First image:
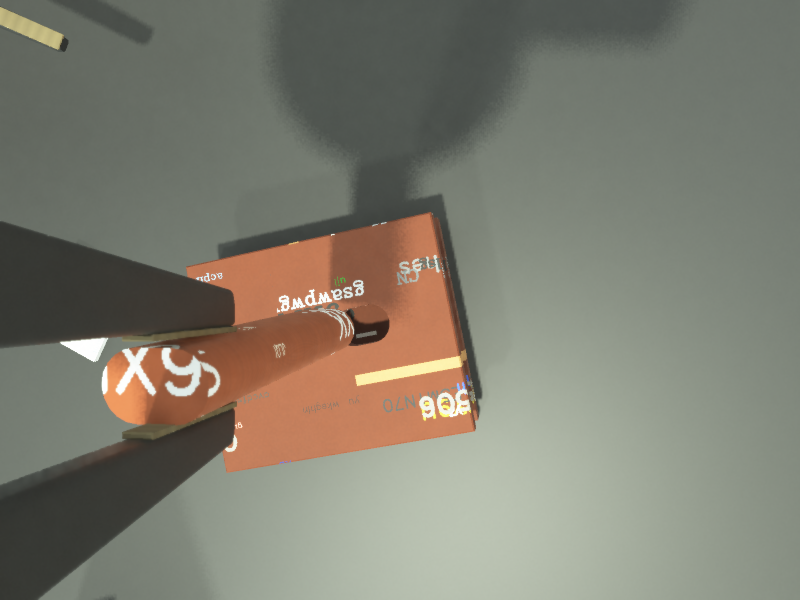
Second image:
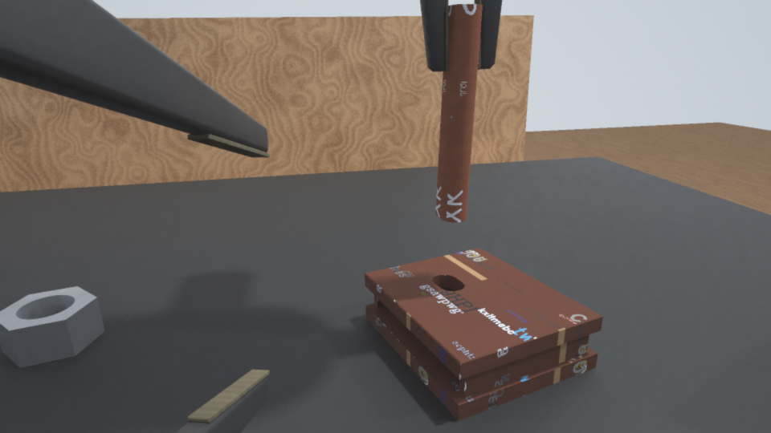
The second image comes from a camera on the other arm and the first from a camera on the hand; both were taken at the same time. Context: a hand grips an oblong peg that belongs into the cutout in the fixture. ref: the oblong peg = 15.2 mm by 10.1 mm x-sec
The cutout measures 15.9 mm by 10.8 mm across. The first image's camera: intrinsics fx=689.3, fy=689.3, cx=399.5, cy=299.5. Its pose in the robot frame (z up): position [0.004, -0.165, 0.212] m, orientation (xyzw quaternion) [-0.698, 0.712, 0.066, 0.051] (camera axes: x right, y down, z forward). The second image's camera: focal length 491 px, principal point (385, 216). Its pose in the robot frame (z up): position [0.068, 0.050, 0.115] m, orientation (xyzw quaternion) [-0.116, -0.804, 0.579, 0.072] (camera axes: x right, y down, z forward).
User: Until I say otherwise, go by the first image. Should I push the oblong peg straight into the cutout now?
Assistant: No. Roll the oblong peg 11° anticlockwise, as seen from its back end. Shift the oblong peg 2.7 mm to the right and 0.7 mm toward the bottom of the picture. Then push it straight in.
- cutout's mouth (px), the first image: (362, 325)
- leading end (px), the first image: (323, 329)
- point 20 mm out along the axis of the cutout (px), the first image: (344, 330)
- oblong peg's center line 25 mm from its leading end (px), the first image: (287, 341)
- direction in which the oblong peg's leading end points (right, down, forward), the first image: [0.18, -0.05, 0.98]
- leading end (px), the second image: (450, 216)
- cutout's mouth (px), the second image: (448, 282)
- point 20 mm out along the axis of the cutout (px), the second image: (449, 238)
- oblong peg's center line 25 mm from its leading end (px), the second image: (454, 153)
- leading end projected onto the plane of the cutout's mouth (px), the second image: (448, 285)
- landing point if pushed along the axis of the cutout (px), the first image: (352, 322)
